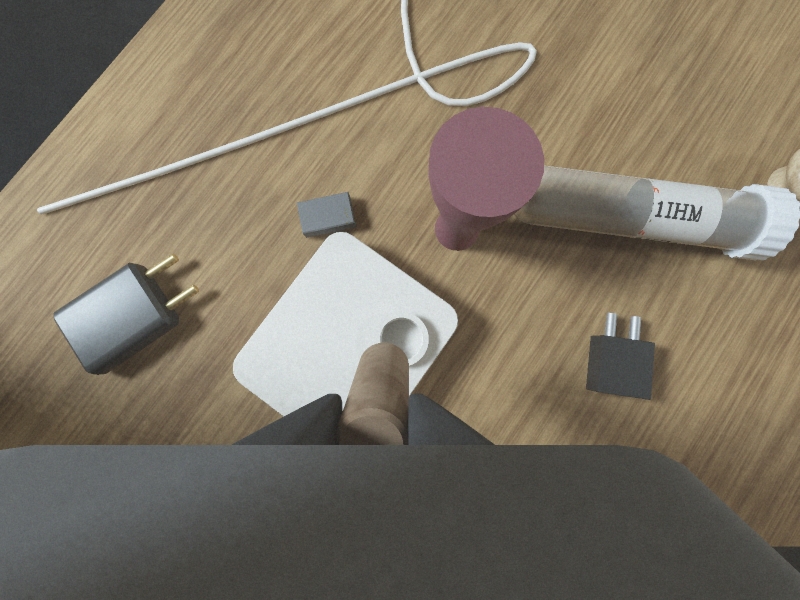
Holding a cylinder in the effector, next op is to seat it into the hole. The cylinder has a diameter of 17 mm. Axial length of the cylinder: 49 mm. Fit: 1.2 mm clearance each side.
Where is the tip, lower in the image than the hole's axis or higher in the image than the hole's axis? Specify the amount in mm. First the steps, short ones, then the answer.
Tip at (384, 365), hole at (401, 339)
Gap along the axis ≈ 42.8 mm
Pushed straight in, it lands at (389, 360)
Its miss has a component of 21.7 px down in the image
Scale that way ≈ 2.25 px/mm
Offset = 21.7 / 2.25 = 9.6 mm
So: lower, 9.6 mm
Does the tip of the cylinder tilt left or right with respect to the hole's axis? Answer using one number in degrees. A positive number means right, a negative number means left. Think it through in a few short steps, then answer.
Tip at (384, 365)
30 mm back along its center line: (377, 406)
If it were straight, that would be at (378, 370)
The difference has a component of 1.0 px left
At about 3.7 px/mm, that's 1.0 / 3.7 = 0.3 mm
Its tail end leans asin(0.3 / 30) = 1° that way, so its tip points right
So: +1
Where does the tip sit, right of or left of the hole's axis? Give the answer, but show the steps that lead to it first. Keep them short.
Tip at (384, 365), hole at (401, 339)
Gap along the axis ≈ 42.8 mm
Pushed straight in, it lands at (389, 360)
Its miss has a component of 12.1 px left
Scale that way ≈ 2.24 px/mm
Offset = 12.1 / 2.24 = 5.4 mm
So: left
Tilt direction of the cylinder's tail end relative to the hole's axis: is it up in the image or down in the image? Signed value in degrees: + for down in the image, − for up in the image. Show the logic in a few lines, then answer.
Tip at (384, 365)
30 mm back along its center line: (377, 406)
If it were straight, that would be at (378, 370)
The difference has a component of 36.8 px down in the image
At about 3.77 px/mm, that's 36.8 / 3.77 = 9.8 mm
Its tail end leans asin(9.8 / 30) = 19° that way, so its tip points up in the image
So: +19
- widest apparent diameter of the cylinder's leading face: 42 px
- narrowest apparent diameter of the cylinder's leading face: 40 px
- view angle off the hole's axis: 1°
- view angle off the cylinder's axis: 22°
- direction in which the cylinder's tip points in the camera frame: [0.00, -0.21, 0.98]
